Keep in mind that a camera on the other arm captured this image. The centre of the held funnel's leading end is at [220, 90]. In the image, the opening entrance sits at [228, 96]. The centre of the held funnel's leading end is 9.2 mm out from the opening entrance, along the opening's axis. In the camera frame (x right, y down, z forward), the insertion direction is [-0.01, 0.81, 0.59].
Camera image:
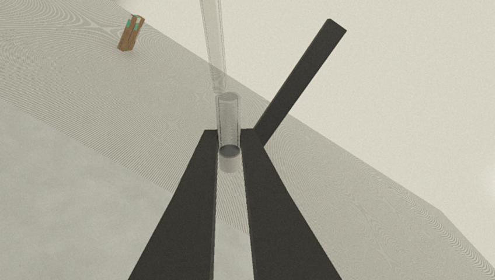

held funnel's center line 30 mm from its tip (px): [212, 17]
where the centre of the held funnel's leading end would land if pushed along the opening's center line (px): [221, 108]

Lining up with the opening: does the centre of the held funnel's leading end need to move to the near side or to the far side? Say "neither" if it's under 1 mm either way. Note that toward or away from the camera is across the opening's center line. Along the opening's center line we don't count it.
far side

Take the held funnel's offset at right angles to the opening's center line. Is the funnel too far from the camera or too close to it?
Too close to the camera, by 12 mm.

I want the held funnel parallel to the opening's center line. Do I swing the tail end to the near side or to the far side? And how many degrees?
near side, 2.4 degrees

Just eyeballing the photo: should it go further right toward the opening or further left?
It should go further right.

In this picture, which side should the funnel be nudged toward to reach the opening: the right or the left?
It should be nudged toward the right.

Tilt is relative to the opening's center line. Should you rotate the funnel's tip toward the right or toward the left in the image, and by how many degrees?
Toward the left, 3.6°
